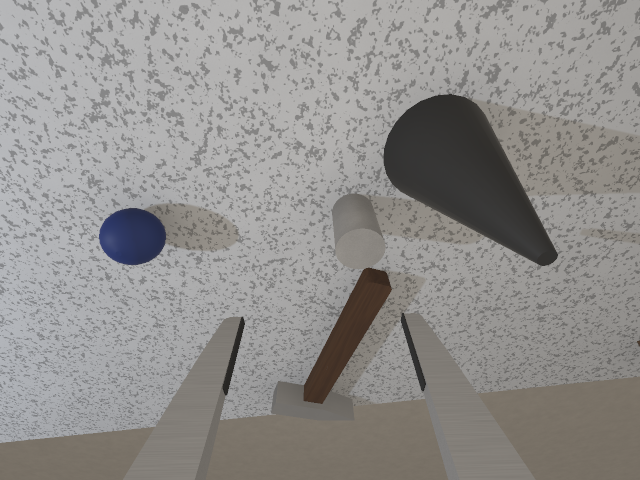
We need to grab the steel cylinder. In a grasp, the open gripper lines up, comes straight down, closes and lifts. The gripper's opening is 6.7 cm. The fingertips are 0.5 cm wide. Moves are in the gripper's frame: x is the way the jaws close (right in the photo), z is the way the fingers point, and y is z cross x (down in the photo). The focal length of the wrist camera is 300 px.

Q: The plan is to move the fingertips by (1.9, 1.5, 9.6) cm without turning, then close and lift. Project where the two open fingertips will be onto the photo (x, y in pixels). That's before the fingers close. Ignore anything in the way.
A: (300, 229) and (393, 227)

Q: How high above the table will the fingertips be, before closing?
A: 2.7 cm

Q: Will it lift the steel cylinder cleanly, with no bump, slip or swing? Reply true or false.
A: true

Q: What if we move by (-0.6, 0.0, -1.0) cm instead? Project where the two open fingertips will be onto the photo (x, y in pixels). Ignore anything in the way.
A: (223, 340) and (392, 336)

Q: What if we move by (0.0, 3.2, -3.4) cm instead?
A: (240, 441) and (410, 438)
